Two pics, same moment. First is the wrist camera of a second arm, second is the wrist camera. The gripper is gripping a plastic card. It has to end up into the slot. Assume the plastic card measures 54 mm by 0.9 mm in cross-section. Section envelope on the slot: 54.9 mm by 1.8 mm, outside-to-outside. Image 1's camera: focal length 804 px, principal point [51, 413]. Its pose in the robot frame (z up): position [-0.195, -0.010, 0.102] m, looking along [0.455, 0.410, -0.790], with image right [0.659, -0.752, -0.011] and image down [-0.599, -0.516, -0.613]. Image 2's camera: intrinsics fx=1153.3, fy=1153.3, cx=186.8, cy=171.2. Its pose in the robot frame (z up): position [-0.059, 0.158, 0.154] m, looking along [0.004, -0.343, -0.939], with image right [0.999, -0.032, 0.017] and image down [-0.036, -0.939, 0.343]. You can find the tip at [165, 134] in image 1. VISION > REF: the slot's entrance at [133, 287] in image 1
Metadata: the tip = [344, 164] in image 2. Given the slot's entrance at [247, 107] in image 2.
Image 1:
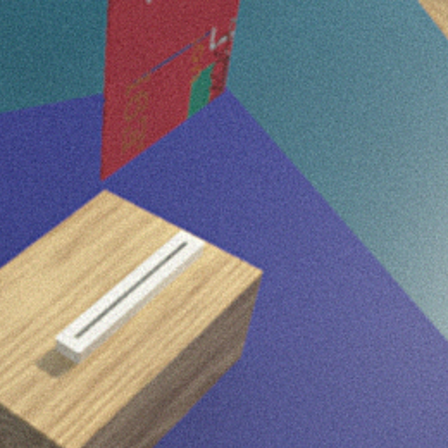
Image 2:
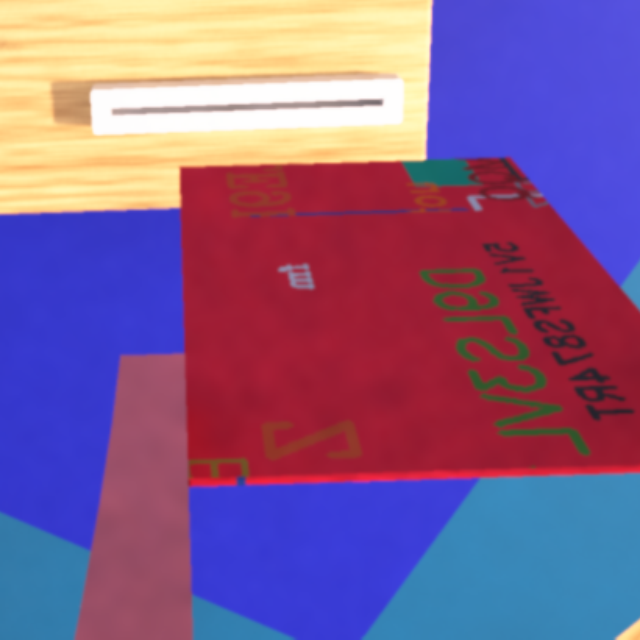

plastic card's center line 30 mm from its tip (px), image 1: [178, 22]
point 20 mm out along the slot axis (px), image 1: [138, 235]
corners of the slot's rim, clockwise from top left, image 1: [73, 335], [183, 241], [188, 244], [78, 338]
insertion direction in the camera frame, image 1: [0.01, 0.61, 0.79]
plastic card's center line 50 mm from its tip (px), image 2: [403, 301]
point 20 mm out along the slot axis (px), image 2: [254, 138]
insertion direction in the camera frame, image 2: [-0.02, -0.34, 0.94]
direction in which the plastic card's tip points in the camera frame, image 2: [-0.02, -0.34, 0.94]
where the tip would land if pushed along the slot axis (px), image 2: [312, 88]
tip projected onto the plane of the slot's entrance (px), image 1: [150, 260]
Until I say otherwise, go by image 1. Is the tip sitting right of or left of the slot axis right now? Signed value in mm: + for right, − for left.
4.4
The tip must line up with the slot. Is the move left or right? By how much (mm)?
left, 4.4 mm
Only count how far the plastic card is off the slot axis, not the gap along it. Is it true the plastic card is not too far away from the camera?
No
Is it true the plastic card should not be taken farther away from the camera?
Yes
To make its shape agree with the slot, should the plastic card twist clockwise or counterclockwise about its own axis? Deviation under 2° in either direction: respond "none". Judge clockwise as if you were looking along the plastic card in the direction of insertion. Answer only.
none
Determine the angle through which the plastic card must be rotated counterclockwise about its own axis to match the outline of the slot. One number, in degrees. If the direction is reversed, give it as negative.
0
